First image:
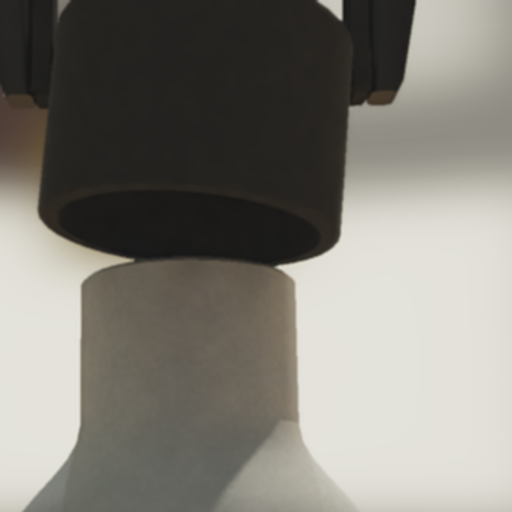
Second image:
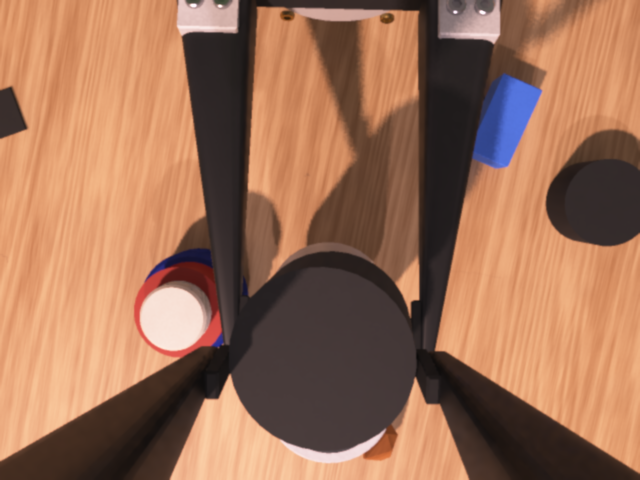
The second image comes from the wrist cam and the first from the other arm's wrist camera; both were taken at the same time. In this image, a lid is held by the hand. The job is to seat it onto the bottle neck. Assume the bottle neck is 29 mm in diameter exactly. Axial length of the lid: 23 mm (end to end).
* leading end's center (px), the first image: (188, 232)
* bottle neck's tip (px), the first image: (188, 283)
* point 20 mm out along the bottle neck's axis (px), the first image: (186, 142)
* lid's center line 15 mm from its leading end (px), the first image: (198, 110)
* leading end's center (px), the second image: (331, 329)
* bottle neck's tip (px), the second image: (329, 404)
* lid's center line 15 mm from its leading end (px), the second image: (324, 348)
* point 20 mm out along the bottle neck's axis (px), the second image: (329, 444)
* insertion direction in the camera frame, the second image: [0.01, -0.13, 0.99]
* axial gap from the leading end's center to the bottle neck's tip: 1.8 mm
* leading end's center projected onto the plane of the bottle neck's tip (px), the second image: (331, 327)
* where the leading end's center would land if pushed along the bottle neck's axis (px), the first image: (188, 247)

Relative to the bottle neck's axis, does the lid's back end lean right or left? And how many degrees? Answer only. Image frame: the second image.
left, 5 degrees

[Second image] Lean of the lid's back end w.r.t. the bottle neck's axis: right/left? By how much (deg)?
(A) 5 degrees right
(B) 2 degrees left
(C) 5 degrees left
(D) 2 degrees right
C

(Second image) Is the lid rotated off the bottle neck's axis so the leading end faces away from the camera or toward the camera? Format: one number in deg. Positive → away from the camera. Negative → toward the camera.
1

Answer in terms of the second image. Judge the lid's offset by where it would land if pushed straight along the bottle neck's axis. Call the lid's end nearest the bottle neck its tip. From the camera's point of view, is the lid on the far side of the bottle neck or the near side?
The near side

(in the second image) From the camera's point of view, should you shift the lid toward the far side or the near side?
The far side

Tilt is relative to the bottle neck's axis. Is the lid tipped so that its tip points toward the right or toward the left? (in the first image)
Its tip points toward the left.

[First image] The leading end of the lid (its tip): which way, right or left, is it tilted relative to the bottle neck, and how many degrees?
Left, 5°
